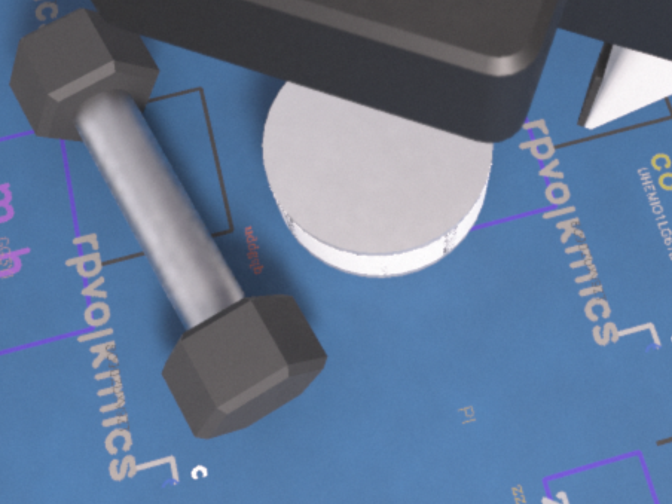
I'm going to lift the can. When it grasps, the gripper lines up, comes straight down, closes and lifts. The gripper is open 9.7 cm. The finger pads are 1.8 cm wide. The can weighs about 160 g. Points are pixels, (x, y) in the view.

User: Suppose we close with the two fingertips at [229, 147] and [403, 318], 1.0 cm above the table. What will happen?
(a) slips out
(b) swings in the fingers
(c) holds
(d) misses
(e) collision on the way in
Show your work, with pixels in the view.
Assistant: Way in: clear.
The fingers overlap it by 2.5 cm from their tips.
They meet a corner or a slope.
That's too steep for friction to hold.
Answer: a
